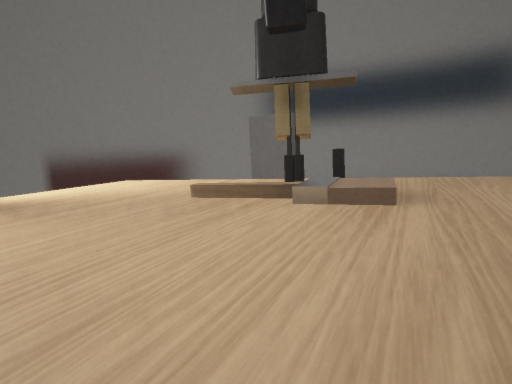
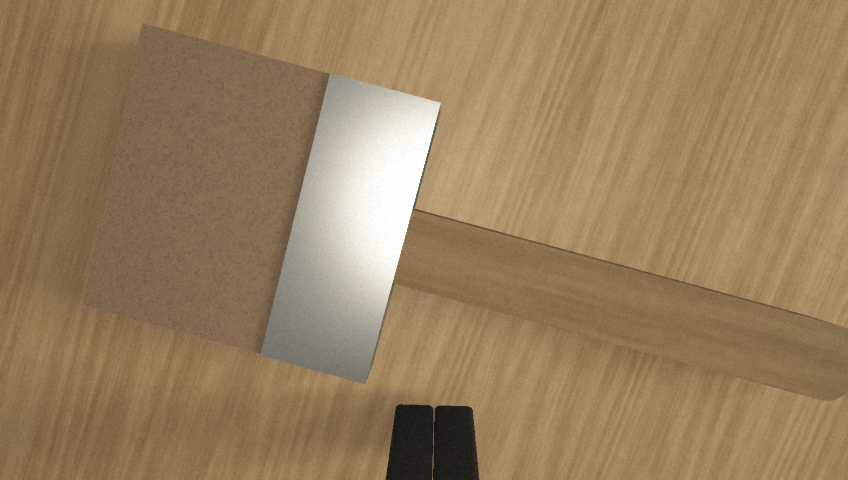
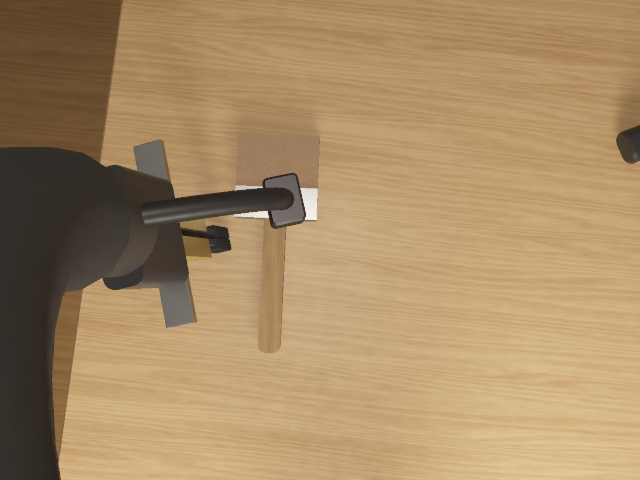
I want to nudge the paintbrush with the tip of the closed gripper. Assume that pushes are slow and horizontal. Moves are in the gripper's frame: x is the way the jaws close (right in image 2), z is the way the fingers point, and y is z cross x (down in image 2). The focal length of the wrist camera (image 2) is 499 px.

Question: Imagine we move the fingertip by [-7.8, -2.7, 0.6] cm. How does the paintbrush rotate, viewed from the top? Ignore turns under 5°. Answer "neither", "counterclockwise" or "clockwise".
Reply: neither

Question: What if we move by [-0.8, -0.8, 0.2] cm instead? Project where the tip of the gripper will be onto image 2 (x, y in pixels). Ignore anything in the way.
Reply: [403, 396]

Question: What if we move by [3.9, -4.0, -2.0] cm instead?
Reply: [638, 333]

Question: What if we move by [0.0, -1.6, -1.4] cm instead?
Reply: [434, 413]

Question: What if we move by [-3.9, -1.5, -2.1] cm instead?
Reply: [248, 430]
